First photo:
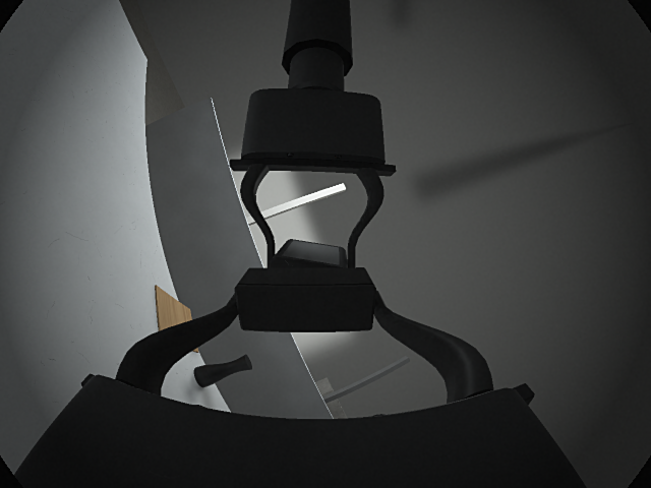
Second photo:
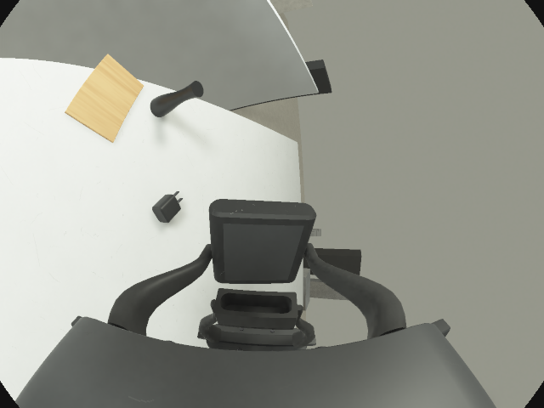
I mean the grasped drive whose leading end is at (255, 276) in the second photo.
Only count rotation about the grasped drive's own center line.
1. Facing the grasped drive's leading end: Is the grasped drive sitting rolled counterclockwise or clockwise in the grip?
clockwise

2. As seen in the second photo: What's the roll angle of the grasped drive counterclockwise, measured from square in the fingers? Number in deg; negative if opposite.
6

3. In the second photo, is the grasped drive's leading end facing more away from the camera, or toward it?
away

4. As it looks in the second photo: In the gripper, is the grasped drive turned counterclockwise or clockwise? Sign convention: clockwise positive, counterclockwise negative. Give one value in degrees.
-6
